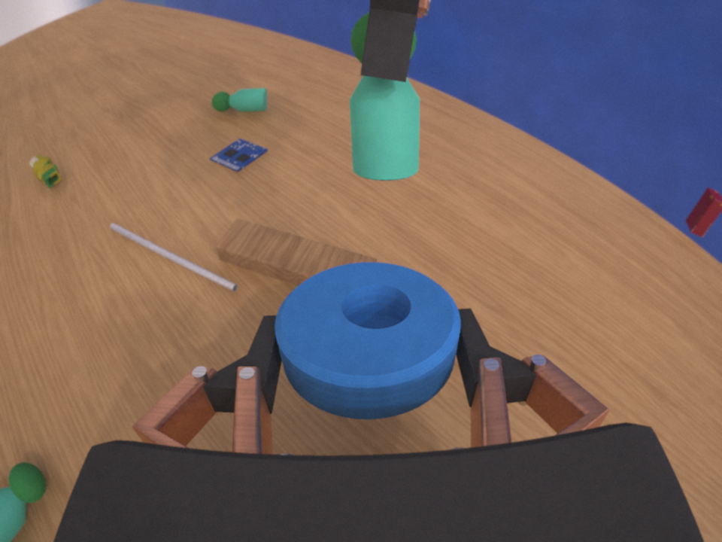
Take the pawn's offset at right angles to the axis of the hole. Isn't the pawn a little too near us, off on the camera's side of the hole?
No
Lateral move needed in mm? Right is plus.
-4 mm
